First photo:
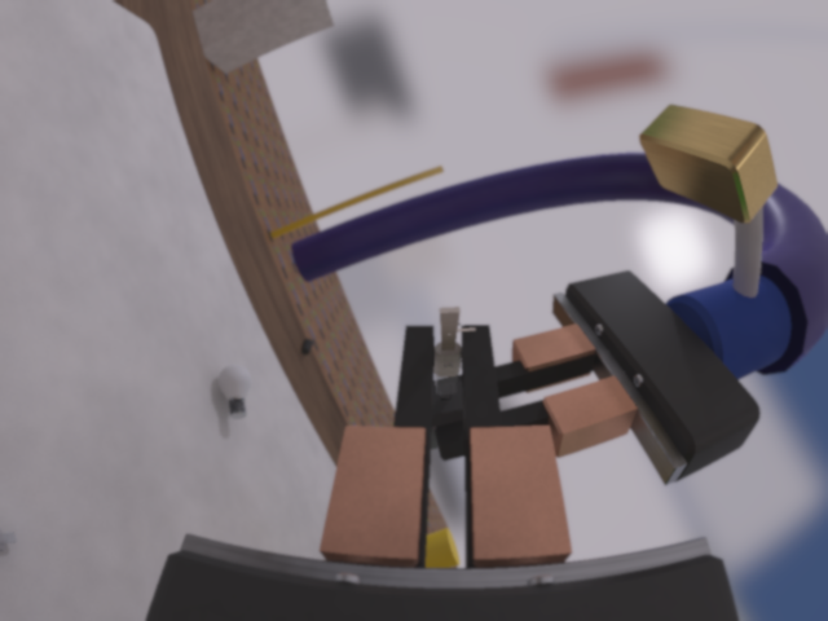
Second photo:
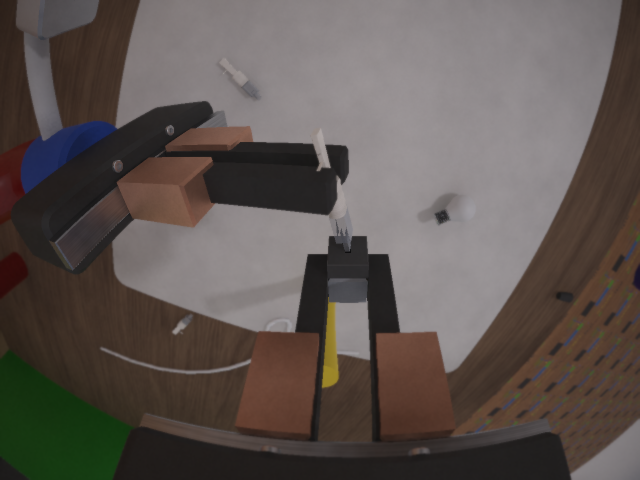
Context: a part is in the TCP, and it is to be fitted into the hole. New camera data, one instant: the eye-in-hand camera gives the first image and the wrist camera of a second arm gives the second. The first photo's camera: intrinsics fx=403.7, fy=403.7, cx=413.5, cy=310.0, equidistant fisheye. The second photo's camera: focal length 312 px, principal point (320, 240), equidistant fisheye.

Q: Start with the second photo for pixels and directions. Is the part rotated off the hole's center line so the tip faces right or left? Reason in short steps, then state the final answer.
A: Tip at (348, 248)
30 mm back along its center line: (329, 181)
If it were straight, that would be at (347, 179)
The difference has a component of 17.7 px left
At about 3.07 px/mm, that's 17.7 / 3.07 = 5.8 mm
Its rear end leans asin(5.8 / 30) = 11° that way, so its tip points right
Final answer: Right
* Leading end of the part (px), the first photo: (445, 396)
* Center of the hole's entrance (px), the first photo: (445, 397)
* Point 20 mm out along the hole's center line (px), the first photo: (445, 358)
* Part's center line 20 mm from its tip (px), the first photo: (447, 365)
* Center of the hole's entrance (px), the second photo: (347, 249)
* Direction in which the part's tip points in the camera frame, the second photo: [0.25, 0.75, 0.61]
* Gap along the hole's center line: 0.3 mm
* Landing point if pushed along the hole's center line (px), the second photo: (348, 249)
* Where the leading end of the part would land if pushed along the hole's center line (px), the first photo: (445, 397)
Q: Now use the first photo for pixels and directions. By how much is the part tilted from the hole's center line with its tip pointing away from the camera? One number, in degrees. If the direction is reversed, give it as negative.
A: 11
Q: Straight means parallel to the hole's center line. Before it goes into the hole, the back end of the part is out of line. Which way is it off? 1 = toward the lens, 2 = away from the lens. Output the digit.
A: 1
